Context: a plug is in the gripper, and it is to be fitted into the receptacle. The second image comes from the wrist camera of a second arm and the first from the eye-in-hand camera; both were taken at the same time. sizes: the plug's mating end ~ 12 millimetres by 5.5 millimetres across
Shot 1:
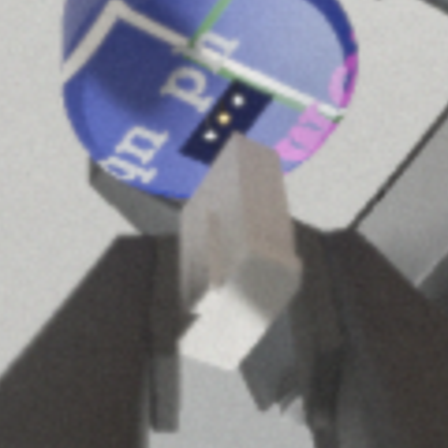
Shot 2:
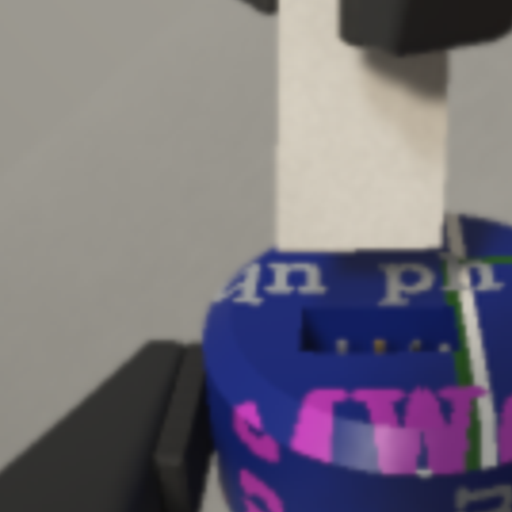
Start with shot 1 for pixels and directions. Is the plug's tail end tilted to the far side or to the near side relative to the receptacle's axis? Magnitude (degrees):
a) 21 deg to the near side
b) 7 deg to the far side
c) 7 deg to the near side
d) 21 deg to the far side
c
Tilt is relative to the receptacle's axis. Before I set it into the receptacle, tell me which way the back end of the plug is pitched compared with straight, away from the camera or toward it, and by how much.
Toward the camera by 7°
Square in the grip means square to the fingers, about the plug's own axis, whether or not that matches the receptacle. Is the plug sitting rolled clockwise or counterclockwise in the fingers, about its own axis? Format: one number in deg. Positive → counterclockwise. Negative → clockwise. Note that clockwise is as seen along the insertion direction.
-28
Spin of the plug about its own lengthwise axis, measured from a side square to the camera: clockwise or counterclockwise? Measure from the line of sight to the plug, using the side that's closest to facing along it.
clockwise
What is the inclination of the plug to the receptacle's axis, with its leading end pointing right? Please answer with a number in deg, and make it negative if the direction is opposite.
5
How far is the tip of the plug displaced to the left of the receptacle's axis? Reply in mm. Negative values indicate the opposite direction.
1.3
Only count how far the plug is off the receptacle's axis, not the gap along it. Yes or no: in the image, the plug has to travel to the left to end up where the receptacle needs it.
No
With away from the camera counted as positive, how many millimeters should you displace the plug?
-1.2 mm
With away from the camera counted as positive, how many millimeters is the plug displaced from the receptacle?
1.2 mm
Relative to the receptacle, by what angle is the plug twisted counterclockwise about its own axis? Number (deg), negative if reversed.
4
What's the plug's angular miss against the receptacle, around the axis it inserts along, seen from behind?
4 degrees counterclockwise
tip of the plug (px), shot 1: [229, 180]
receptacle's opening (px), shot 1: [225, 125]
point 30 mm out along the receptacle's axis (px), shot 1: [276, 294]
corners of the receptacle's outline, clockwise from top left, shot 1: [234, 76], [276, 96], [217, 170], [176, 152]
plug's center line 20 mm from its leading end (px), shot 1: [238, 287]
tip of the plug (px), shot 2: [357, 237]
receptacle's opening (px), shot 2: [379, 329]
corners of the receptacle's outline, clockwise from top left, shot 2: [302, 307], [454, 306], [460, 350], [298, 352]
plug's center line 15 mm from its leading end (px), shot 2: [361, 52]
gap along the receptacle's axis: 9.3 mm
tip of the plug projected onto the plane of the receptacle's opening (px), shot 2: [357, 329]
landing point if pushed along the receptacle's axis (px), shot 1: [217, 135]
